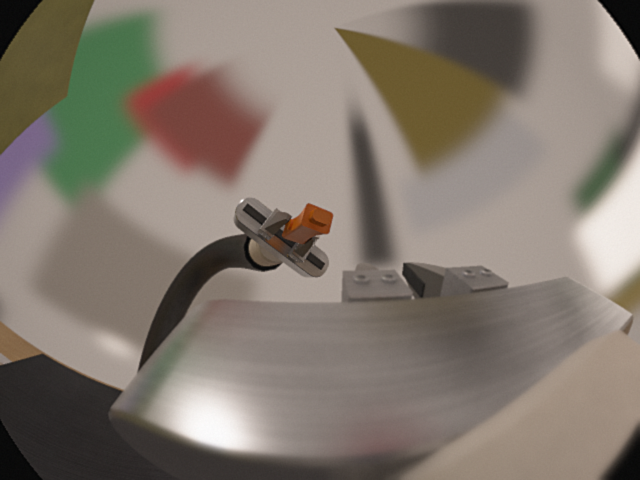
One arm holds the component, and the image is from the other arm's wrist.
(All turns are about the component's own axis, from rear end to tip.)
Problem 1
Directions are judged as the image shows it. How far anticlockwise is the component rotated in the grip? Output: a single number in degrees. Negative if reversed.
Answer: 18.8
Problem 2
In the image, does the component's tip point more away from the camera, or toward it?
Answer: Toward
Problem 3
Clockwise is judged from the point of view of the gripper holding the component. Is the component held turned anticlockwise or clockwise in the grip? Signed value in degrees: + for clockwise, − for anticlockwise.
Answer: 18.8
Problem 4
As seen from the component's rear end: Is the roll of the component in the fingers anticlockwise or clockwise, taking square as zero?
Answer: Clockwise
